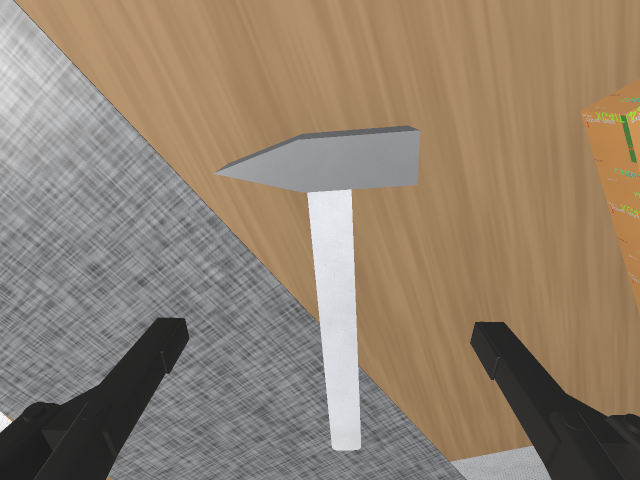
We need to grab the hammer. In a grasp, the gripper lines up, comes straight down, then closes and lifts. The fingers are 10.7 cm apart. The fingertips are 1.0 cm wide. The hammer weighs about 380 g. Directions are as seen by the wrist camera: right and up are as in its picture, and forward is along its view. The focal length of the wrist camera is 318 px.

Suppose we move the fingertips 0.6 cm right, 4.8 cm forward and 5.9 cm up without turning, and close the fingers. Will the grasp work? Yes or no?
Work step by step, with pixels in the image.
Open fingertips: (235, 191) and (439, 192)
Their height above the table: 0.7 cm
Way in: clear.
The fingers overlap it by 1.7 cm from their tips.
Width at the pads: 2.1 cm
Once gripped, the pads press on it head-on.
Weight: about 380 g
Center of mass: (334, 187), 0.5 cm horizontally from the middle of where it's gripped
The pads can hold that.
Answer: Yes
